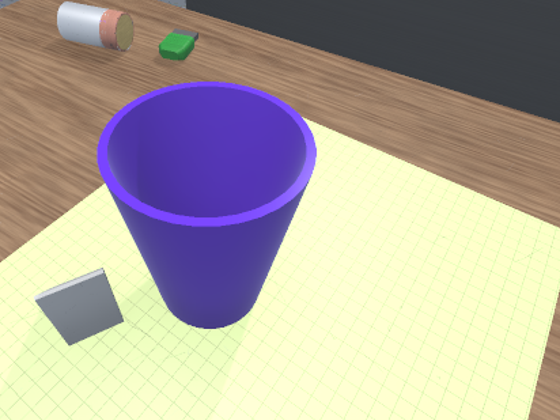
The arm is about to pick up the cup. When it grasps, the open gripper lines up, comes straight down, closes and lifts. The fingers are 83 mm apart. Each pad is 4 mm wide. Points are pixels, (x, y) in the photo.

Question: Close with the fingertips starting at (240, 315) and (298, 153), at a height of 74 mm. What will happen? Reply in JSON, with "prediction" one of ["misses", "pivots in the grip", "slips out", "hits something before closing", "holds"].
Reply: {"prediction": "slips out"}
